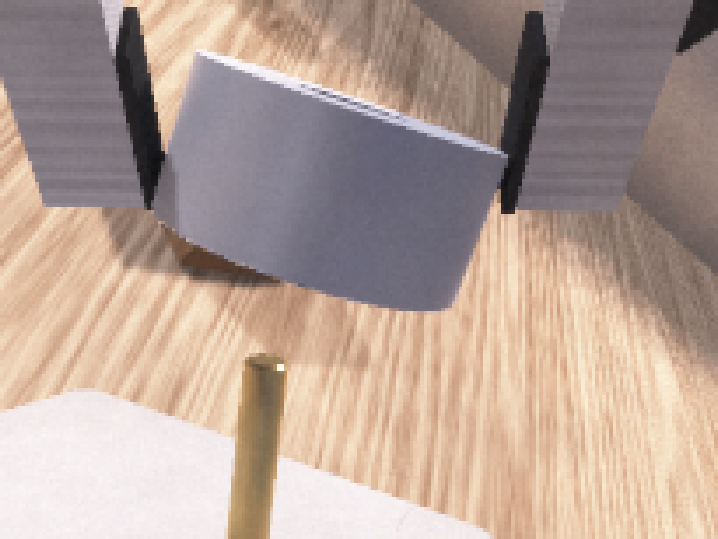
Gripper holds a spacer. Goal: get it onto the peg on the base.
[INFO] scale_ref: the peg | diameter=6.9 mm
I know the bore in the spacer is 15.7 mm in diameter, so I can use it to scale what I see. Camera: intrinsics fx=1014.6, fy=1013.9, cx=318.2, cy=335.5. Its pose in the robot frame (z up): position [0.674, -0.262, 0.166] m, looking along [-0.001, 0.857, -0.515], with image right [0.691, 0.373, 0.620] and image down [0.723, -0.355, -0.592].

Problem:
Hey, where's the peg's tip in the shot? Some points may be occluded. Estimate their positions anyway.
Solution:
(266, 359)
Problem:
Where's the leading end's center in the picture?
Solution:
(304, 252)
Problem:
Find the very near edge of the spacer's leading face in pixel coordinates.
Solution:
(303, 288)
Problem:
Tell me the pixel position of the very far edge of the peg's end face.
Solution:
(267, 354)
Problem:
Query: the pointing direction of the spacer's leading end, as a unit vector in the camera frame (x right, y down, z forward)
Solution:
[-0.31, 0.92, 0.26]
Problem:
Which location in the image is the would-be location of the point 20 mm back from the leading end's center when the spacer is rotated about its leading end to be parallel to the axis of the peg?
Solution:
(321, 104)
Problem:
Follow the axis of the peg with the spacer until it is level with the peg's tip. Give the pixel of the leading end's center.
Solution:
(289, 383)
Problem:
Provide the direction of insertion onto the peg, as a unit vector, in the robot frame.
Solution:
[0.61, -0.15, -0.78]
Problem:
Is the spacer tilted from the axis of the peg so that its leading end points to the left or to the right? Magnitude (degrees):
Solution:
Left, 11°
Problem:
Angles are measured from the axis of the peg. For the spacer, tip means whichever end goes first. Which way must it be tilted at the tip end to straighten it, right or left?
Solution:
right
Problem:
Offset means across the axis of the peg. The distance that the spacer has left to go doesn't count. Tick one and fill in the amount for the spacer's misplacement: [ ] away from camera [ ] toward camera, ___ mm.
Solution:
Toward camera, 10.1 mm
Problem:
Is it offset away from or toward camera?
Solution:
Toward
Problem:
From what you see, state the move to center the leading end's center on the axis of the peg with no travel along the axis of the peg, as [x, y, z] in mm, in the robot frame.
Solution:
[-4.9, 7.9, -5.4]
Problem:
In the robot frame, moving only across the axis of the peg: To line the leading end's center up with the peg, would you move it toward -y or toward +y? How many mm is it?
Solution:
+y, 7.9 mm
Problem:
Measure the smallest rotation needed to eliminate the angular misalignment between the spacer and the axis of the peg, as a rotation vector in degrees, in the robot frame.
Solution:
[2, -10, 4]
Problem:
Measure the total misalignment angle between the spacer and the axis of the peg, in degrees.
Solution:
11°
